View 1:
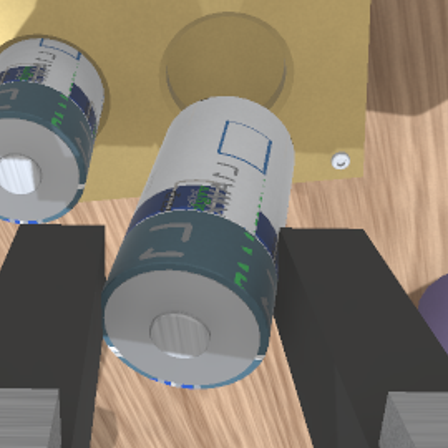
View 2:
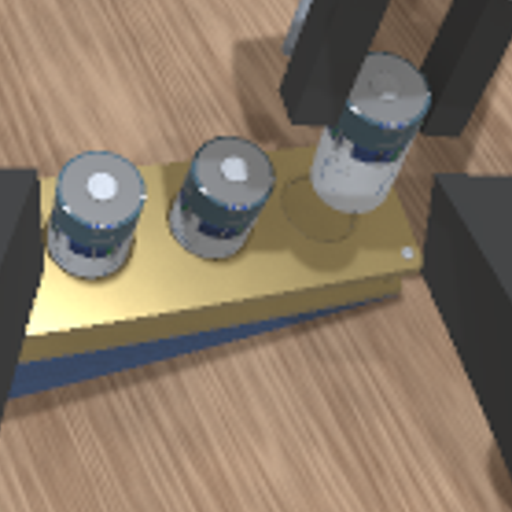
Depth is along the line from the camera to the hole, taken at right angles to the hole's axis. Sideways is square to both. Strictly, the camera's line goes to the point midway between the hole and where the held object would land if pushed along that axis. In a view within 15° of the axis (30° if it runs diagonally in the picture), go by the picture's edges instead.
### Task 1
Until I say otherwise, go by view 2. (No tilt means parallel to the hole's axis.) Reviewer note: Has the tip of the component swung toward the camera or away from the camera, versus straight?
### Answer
The tip has swung 7° away from the camera.
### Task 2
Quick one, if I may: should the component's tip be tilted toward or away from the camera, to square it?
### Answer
Toward
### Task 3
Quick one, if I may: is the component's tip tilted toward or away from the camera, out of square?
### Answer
Away
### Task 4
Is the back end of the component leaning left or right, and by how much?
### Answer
Left, 7°
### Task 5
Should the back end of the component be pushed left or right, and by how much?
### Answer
Right, 7°
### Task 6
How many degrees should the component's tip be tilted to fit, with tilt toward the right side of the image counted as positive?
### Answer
-7°
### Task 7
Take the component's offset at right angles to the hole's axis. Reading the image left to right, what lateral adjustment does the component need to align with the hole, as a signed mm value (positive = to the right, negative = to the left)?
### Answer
-3 mm
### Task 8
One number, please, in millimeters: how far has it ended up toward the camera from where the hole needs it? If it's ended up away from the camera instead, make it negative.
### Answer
+3 mm
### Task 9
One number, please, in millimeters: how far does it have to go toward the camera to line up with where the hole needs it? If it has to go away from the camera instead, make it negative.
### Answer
-3 mm
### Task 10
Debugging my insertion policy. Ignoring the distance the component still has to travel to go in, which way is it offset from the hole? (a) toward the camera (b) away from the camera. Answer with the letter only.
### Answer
a
